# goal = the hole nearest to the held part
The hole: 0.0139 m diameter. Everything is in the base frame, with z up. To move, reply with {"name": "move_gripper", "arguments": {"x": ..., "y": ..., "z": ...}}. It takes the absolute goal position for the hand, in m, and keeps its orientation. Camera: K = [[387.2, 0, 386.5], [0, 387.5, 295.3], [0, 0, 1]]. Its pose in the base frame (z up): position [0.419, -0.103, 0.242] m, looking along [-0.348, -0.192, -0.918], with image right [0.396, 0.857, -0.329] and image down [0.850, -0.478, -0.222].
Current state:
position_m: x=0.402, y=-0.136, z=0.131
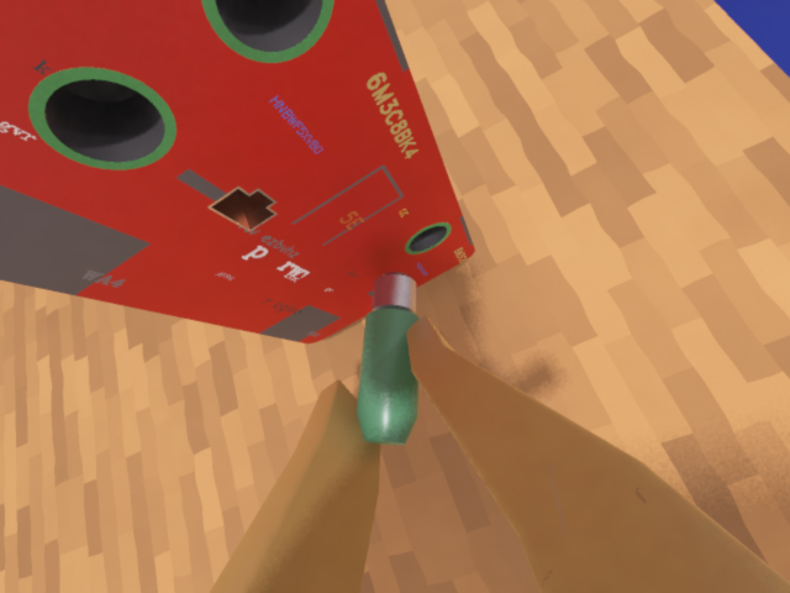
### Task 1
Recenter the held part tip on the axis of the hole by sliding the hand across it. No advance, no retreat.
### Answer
{"name": "move_gripper", "arguments": {"x": 0.402, "y": -0.121, "z": 0.125}}

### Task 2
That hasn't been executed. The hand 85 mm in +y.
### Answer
{"name": "move_gripper", "arguments": {"x": 0.402, "y": -0.051, "z": 0.131}}
